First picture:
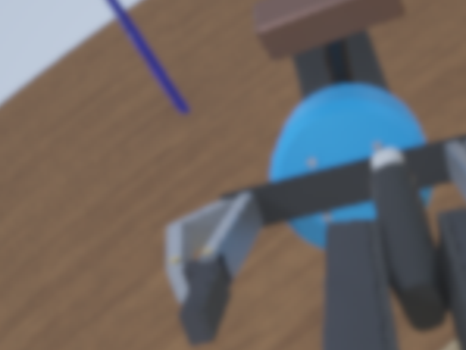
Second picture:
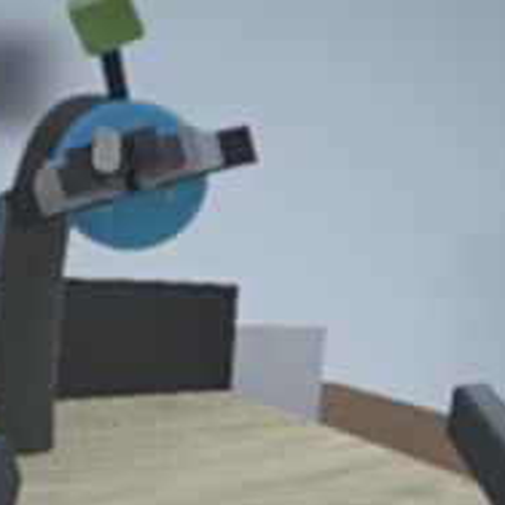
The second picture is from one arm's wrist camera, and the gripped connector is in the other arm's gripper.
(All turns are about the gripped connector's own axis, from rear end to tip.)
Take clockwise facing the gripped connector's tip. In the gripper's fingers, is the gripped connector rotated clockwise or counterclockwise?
clockwise

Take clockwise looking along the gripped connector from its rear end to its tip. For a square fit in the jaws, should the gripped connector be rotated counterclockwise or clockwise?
clockwise
